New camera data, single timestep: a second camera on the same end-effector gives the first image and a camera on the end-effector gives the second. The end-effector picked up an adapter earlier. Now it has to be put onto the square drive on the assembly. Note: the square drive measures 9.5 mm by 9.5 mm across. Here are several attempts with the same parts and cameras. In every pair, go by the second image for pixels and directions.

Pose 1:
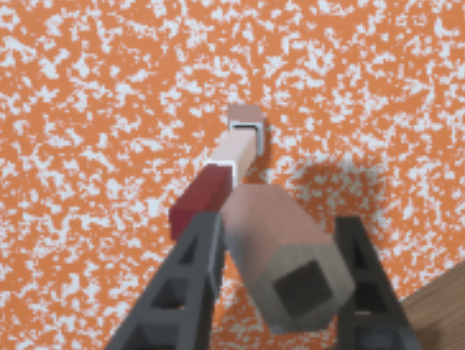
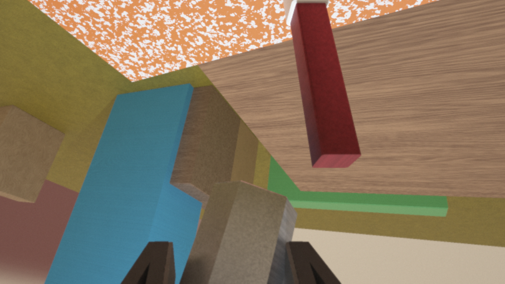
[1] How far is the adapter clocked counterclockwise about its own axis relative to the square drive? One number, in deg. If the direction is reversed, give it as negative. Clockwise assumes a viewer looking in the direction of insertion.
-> 25
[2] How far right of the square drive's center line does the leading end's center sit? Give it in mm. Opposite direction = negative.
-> -21
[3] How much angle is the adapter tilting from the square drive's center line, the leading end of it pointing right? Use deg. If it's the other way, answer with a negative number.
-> 18
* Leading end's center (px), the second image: (255, 197)
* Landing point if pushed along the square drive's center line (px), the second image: (253, 168)
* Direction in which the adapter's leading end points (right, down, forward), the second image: [0.33, -0.83, 0.45]

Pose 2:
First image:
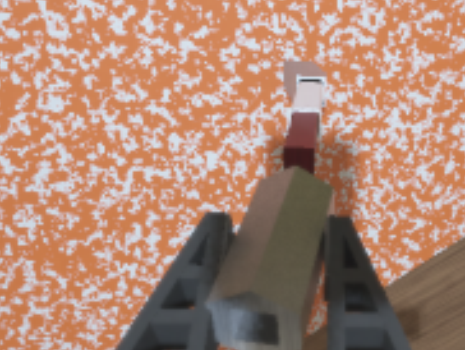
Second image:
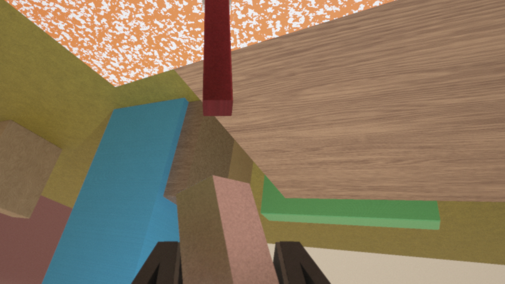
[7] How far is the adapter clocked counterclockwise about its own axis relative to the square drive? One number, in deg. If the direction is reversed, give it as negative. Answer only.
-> 0
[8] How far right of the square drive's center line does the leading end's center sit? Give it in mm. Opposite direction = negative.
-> -1
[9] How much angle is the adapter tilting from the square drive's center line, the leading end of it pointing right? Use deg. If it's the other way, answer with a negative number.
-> -9
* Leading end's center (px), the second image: (213, 200)
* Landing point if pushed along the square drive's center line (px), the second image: (213, 106)
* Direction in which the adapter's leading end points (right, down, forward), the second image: [-0.15, -0.65, 0.75]

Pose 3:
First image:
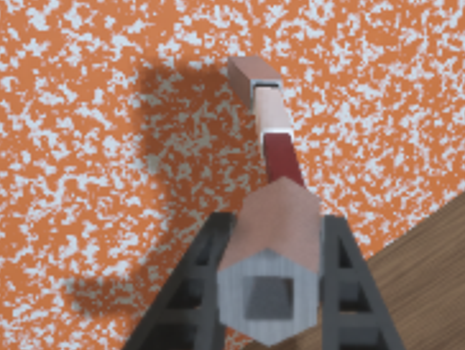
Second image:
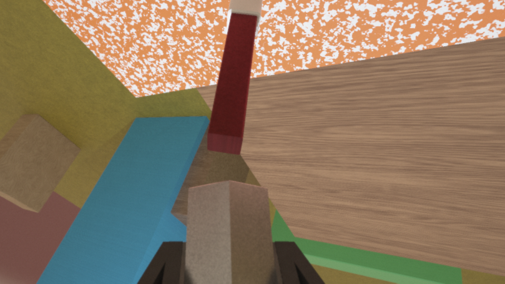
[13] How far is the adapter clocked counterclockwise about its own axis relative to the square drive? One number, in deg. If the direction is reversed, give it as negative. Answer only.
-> 1
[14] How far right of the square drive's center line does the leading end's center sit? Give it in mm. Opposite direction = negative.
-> 3
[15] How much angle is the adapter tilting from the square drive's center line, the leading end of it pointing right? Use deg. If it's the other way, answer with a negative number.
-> -9
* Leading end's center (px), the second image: (227, 194)
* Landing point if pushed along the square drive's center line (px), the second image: (233, 150)
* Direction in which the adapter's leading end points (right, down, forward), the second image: [0.00, -0.85, 0.52]

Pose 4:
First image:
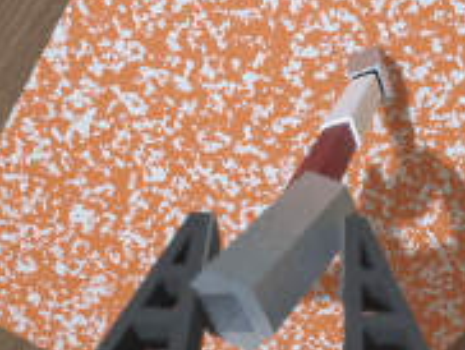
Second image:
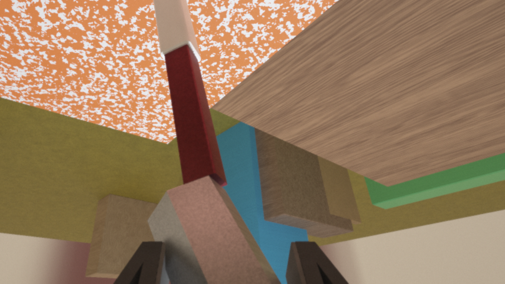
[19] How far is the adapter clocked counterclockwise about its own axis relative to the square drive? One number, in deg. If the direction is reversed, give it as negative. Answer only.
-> 1
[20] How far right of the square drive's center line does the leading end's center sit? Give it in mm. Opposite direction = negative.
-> -6
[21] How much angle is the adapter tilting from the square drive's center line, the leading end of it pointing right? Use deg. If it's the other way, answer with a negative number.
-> -16
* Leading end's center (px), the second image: (187, 203)
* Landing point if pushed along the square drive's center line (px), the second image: (185, 189)
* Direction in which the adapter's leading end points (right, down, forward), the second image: [-0.44, -0.63, 0.64]

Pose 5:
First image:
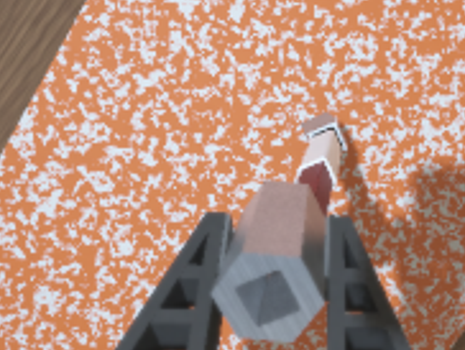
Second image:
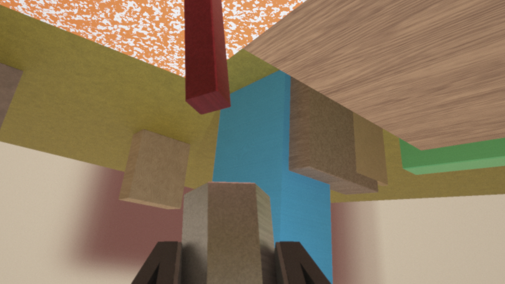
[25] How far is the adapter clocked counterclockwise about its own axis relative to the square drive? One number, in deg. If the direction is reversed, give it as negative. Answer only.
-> 1
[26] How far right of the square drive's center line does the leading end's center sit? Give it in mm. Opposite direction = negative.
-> 3
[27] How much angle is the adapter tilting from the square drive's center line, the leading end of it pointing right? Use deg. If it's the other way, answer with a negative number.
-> 3
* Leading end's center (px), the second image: (227, 194)
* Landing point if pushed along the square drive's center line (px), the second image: (221, 116)
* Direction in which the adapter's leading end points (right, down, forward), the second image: [0.00, -0.85, 0.52]

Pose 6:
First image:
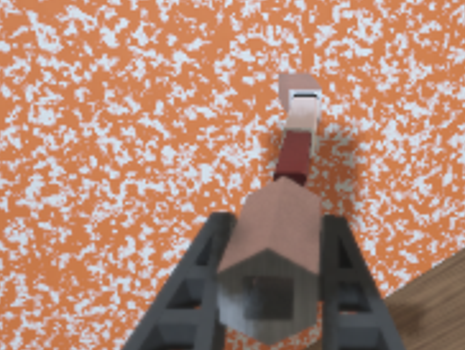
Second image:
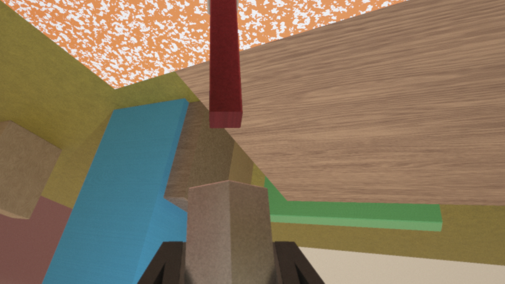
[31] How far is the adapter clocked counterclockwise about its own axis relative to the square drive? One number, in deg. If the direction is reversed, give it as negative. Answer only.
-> 0
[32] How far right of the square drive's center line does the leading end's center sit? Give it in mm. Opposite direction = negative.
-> 0
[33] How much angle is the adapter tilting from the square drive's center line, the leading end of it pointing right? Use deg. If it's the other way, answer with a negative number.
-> 0
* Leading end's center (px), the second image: (227, 194)
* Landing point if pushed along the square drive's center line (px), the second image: (225, 120)
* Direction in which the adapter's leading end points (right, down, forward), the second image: [0.00, -0.85, 0.52]
